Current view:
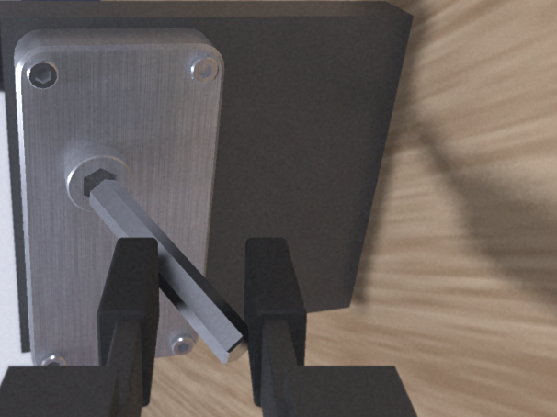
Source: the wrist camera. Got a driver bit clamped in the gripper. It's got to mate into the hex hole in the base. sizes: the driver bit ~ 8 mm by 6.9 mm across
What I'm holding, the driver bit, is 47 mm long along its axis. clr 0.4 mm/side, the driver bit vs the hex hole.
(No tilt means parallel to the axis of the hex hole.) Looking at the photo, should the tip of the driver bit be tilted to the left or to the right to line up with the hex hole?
To the right.
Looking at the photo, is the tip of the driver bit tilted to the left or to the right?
To the left.
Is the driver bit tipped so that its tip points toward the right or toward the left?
Its tip points toward the left.
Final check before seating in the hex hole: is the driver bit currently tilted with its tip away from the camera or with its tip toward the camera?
It is tilted with its tip 20° toward the camera.
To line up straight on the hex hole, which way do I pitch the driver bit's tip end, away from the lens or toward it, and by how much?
Away from the lens, 20°
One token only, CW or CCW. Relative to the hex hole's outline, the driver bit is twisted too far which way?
CCW
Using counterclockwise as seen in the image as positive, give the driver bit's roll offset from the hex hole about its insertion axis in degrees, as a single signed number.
3
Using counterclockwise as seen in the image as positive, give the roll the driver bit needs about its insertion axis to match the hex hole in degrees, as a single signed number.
-3
